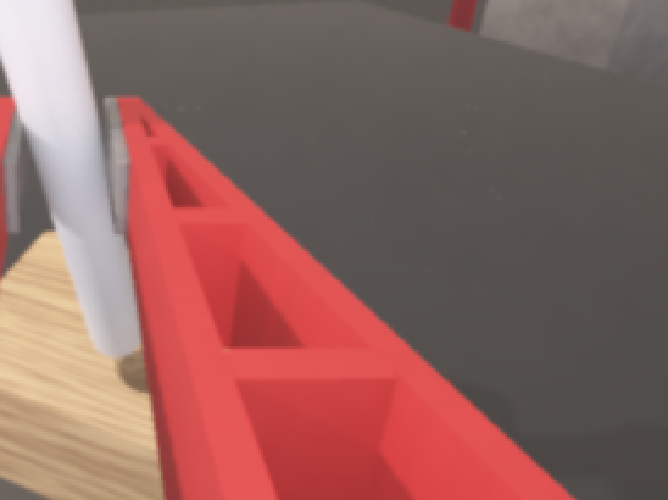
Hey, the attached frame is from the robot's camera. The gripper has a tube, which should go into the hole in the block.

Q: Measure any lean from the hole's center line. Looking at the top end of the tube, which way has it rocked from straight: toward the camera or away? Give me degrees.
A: Toward the camera, 18°
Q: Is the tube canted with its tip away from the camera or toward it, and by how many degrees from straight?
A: Tip away from the camera, 18°
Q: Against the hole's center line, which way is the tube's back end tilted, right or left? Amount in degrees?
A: left, 9°
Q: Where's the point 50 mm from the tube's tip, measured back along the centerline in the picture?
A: (80, 195)
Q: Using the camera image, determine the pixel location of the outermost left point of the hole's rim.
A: (119, 364)
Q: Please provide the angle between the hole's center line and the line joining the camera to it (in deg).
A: 46°
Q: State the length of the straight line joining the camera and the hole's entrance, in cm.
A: 17.1 cm
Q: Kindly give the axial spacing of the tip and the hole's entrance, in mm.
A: 11.0 mm
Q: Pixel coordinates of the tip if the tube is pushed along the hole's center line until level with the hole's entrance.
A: (116, 365)
